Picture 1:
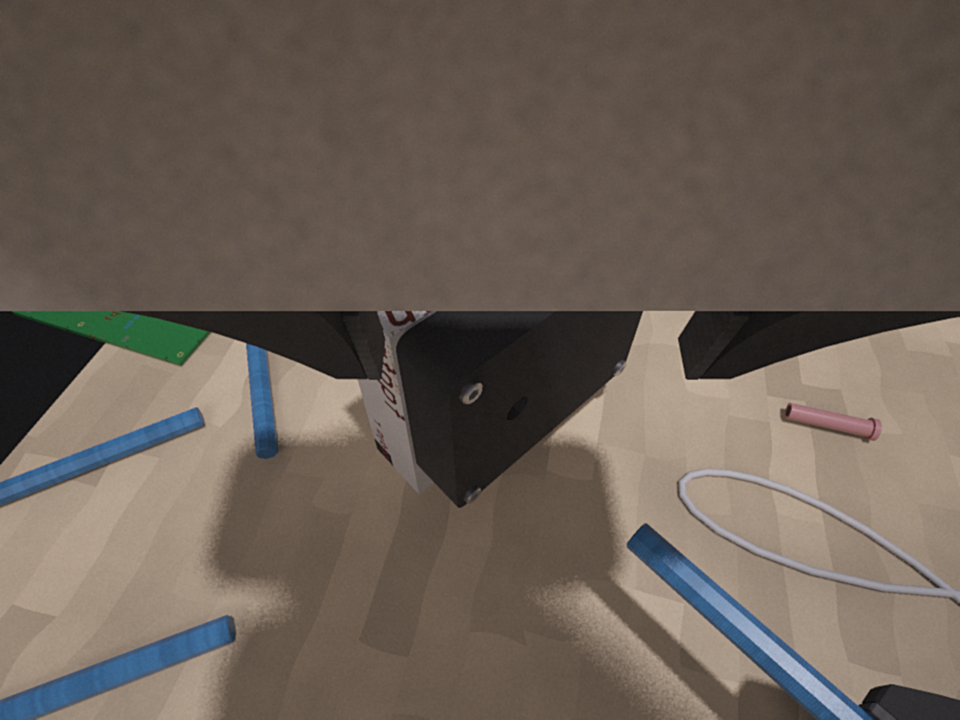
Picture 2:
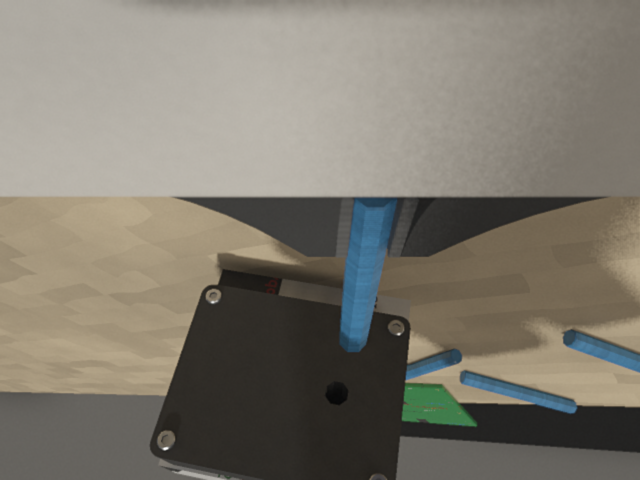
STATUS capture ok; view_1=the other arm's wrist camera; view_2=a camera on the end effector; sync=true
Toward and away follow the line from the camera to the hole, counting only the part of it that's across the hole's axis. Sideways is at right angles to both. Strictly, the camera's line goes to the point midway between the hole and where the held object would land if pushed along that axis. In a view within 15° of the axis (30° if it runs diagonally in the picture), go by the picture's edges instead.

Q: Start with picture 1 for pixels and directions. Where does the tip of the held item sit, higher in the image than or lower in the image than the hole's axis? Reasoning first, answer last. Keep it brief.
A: Tip at [635, 534], hole at [517, 408]
Gap along the axis ≈ 43.4 mm
Pushed straight in, it lands at [509, 422]
Its miss has a component of 15.8 px down in the image
Scale that way ≈ 3.6 px/mm
Offset = 15.8 / 3.6 = 4.4 mm
Final answer: lower
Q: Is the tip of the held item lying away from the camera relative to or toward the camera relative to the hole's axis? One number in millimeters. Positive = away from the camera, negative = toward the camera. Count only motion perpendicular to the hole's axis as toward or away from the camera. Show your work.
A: Picture 1: tip at [635, 534], hole at [517, 408]
Picture 2: tip at [352, 339], hole at [336, 393]
Let g be the gap along the axis, d the offset away from picture 1's camera, and s the offset downward in picture 1
s ≈ 4.4 mm
In picture 1 it looks 41.4 mm out along the axis: 0.93 g + 0.36 d - 0.01 s = 41.4
In picture 2 it looks 14.5 mm out along the axis: 0.24 g + 0.9 d + 0.36 s = 14.5
Solving: g = 43.5 mm, d = 2.8 mm
Final answer: +2.8
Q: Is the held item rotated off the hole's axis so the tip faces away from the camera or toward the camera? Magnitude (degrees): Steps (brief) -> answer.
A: If it were straight, the held item would be seen about 86° from end-on
It's seen about 86° from end-on
Its back end leans 86 - 86 = 0°
Final answer: 0 degrees
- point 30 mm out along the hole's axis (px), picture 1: [602, 481]
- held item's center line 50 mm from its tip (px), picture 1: [835, 711]
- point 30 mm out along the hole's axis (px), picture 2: [338, 367]
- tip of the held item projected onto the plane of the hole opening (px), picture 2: [346, 382]
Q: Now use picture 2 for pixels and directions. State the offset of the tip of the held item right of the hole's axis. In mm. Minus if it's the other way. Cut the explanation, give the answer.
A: +3.5
